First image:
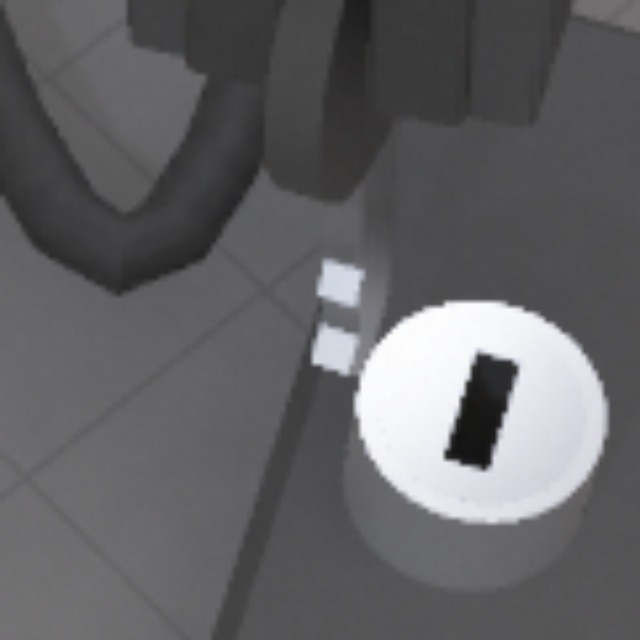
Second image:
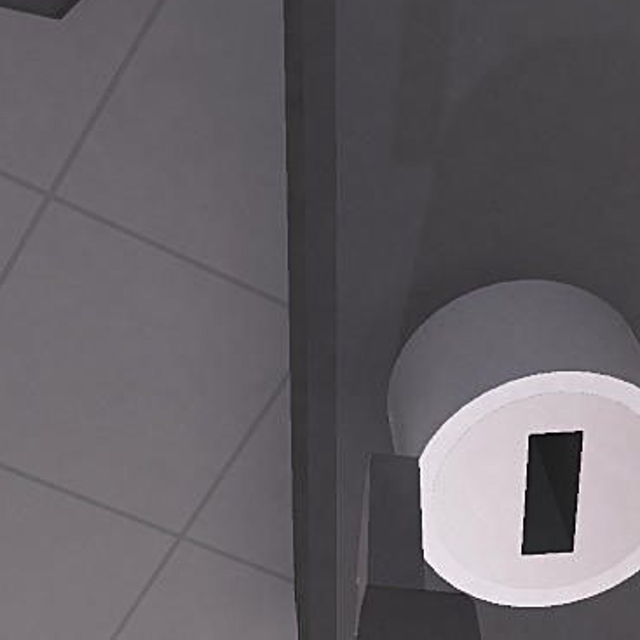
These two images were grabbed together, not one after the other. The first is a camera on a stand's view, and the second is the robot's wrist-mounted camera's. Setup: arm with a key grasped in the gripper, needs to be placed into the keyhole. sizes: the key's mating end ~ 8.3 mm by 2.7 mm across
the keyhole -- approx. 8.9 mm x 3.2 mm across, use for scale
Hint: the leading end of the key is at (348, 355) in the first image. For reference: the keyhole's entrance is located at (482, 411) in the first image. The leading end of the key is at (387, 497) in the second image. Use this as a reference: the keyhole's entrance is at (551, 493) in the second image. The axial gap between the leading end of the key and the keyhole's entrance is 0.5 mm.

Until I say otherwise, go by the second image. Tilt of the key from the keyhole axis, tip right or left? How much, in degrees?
Right, 4°
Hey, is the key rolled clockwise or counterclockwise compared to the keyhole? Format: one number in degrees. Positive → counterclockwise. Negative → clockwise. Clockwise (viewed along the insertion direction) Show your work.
Across its tip, its midline runs from (363, 495) to (410, 499)
Matched to the keyhole, that would run from (363, 497) to (410, 497)
So it's rolled about 6° clockwise
Final answer: -6
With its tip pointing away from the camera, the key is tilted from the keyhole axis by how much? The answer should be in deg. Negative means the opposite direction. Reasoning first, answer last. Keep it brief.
Tip at (387, 497)
10 mm back along its center line: (386, 590)
If it were straight, that would be at (409, 618)
The difference has a component of 29.7 px toward the camera
At about 15.03 px/mm, that's 29.7 / 15.03 = 2.0 mm
Its rear end leans asin(2.0 / 10) = 12° that way, so its tip points away from the camera
Final answer: 12
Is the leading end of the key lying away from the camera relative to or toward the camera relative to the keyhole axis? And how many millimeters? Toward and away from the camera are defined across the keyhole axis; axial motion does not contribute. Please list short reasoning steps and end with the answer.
The second image: tip at (387, 497), keyhole at (551, 493)
The first image: tip at (348, 355), keyhole at (482, 411)
Let g be the gap along the axis, d the offset away from the second image's camera, and s the offset to the right in the second image
s ≈ -9.3 mm
In the second image it looks -2.8 mm out along the axis: 0.64 g + 0.77 d + 0.06 s = -2.8
In the first image it looks 1.4 mm out along the axis: 0.48 g - 0.86 d + 0.18 s = 1.4
Solving: g = 0.5 mm, d = -3.3 mm
Final answer: Toward, 3.3 mm
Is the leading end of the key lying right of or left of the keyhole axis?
Left
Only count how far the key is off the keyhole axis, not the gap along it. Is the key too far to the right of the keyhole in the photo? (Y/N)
N
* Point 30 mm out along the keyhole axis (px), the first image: (537, 190)
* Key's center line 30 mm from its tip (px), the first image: (362, 55)
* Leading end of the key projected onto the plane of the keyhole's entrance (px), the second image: (386, 491)
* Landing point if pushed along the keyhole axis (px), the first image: (347, 359)
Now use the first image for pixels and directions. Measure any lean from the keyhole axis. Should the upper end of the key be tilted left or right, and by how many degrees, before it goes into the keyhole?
Right, 6 degrees
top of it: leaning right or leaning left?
left
